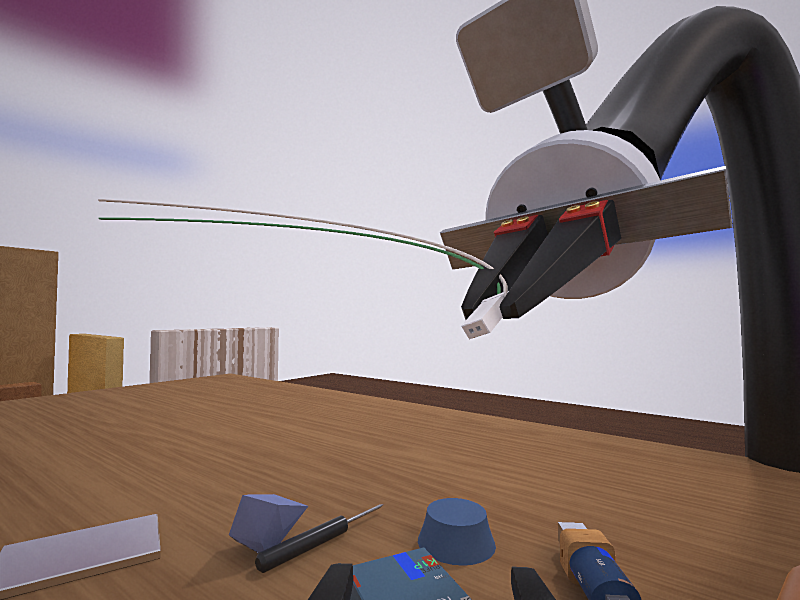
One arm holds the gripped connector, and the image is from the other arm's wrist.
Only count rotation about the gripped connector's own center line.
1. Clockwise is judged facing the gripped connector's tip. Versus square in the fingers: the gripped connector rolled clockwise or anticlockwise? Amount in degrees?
anticlockwise, 15 degrees
